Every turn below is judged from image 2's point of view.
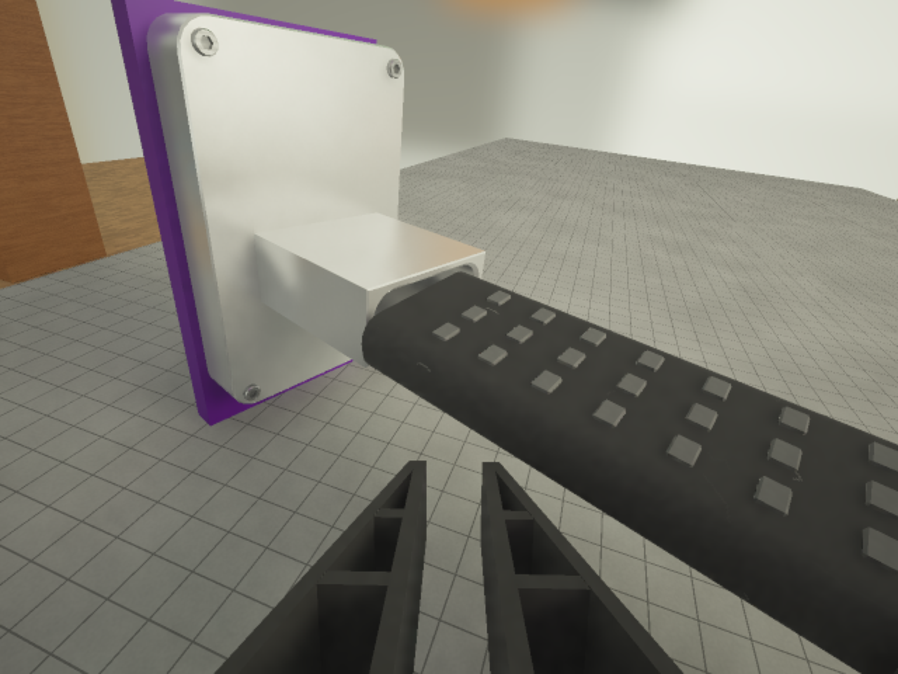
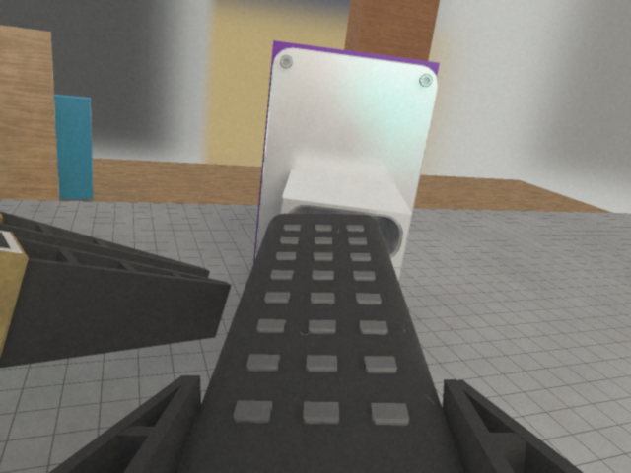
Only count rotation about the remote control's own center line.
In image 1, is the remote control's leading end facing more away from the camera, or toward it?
away
